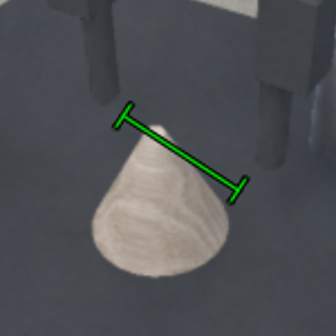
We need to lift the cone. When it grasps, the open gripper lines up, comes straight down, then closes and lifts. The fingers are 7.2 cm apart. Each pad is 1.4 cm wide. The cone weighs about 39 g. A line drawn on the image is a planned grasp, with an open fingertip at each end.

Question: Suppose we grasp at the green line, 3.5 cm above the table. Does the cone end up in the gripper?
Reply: No
